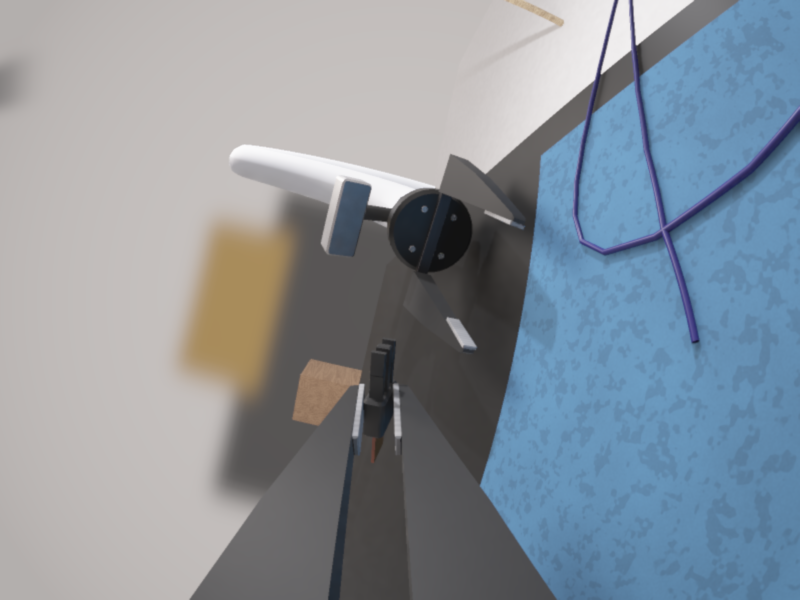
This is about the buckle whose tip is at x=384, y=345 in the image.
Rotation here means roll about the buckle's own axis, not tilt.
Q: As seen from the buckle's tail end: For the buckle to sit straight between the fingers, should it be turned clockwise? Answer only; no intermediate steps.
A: yes

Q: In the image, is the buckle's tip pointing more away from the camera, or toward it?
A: toward
